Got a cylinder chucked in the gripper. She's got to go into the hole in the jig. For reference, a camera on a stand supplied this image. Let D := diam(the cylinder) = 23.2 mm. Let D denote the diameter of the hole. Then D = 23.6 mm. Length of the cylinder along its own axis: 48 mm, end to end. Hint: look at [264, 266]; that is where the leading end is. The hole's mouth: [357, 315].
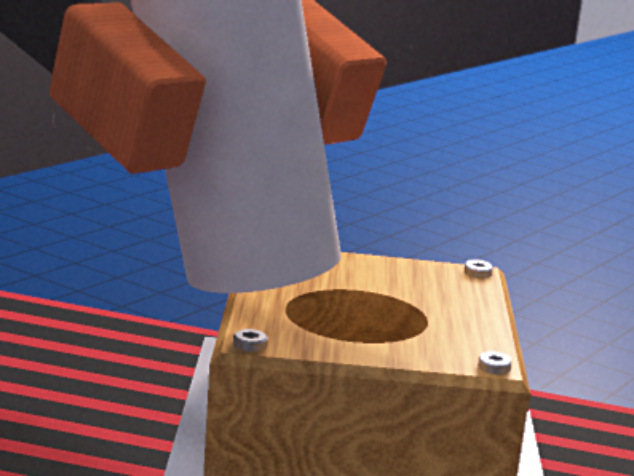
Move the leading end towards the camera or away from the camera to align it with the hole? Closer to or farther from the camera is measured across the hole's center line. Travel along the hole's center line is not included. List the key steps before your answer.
Leading end at [264, 266], hole at [357, 315]
Gap along the axis ≈ 12.5 mm
Pushed straight in, it lands at [259, 343]
Its miss has a component of 36.5 px towards the camera
Scale that way ≈ 2.36 px/mm
Offset = 36.5 / 2.36 = 15.5 mm
So: Away

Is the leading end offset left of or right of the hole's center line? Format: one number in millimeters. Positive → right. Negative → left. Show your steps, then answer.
Leading end at [264, 266], hole at [357, 315]
Gap along the axis ≈ 12.5 mm
Pushed straight in, it lands at [259, 343]
Its miss has a component of 95.0 px left
Scale that way ≈ 6.33 px/mm
Offset = 95.0 / 6.33 = 15.0 mm
So: -15.0

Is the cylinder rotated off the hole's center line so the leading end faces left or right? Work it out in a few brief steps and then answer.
Leading end at [264, 266]
30 mm back along its center line: [228, 66]
If it were straight, that would be at [278, 67]
The difference has a component of 50.1 px left
At about 7.15 px/mm, that's 50.1 / 7.15 = 7.0 mm
Its tail end leans asin(7.0 / 30) = 13° that way, so its leading end points right
So: Right
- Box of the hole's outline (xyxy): [285, 289, 427, 343]
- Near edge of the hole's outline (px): [356, 342]
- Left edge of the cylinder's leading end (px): [187, 276]
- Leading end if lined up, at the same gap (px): [364, 243]
